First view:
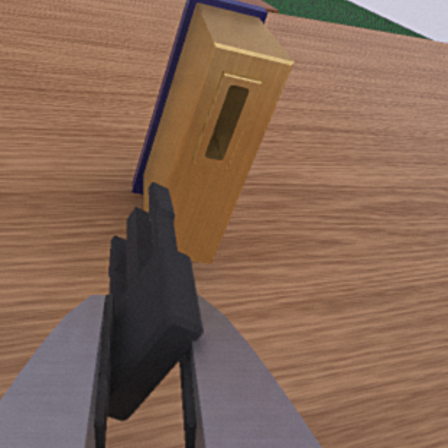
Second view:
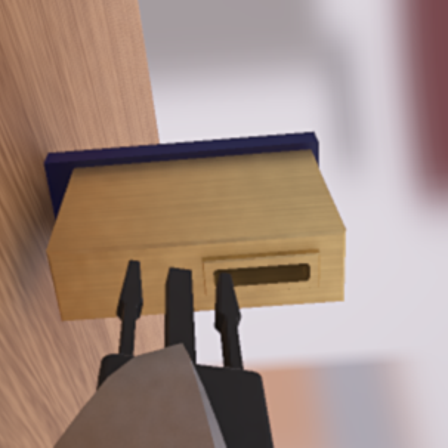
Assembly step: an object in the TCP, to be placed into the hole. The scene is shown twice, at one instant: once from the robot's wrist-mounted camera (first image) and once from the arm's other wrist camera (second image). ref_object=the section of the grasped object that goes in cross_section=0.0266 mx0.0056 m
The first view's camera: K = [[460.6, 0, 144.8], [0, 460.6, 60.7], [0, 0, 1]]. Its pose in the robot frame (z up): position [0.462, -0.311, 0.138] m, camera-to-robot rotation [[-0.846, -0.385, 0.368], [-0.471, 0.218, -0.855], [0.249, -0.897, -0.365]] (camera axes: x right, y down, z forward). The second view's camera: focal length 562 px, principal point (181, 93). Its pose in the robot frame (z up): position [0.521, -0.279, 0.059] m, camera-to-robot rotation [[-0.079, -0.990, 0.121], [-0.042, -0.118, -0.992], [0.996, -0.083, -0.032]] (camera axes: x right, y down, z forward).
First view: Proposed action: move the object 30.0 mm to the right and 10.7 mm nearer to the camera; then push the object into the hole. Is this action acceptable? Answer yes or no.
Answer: No. Tilt the object's tail end 2° to the left, pivoting on its leading end. Turn it 16° anticlockwise, as seen from its tail end. Then make that move, and slide it straight in.
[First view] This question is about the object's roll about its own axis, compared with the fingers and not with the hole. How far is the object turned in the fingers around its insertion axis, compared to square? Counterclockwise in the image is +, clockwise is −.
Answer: -31°
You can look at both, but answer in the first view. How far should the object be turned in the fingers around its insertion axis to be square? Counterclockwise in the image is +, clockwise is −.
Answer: 31°
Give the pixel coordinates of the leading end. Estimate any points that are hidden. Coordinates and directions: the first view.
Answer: (139, 215)
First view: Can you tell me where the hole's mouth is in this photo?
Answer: (226, 124)
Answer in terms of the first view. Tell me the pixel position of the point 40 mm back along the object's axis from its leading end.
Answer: (145, 350)
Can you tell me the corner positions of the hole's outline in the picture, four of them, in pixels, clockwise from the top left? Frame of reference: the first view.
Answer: (230, 84), (250, 88), (222, 161), (203, 157)
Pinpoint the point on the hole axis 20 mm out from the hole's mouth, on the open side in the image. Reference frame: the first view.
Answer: (238, 160)
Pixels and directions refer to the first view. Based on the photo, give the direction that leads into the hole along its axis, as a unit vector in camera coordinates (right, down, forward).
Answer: [-0.01, -0.38, 0.93]
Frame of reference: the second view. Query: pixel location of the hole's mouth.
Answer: (261, 275)
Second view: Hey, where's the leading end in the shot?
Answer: (178, 275)
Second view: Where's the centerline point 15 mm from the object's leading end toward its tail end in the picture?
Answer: (179, 327)
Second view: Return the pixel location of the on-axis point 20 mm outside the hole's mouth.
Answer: (272, 329)
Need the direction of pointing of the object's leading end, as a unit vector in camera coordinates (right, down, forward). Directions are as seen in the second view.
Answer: [-0.02, -0.42, 0.91]
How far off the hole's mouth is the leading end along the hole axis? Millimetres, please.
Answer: 24.8 mm
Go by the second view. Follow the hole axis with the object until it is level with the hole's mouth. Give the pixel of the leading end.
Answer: (178, 213)
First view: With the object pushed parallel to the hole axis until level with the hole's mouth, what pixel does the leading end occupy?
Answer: (139, 164)
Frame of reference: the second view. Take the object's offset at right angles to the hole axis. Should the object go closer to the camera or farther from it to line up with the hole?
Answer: Farther
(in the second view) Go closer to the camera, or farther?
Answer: Farther.
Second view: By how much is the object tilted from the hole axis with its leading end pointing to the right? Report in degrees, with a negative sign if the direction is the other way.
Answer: -1
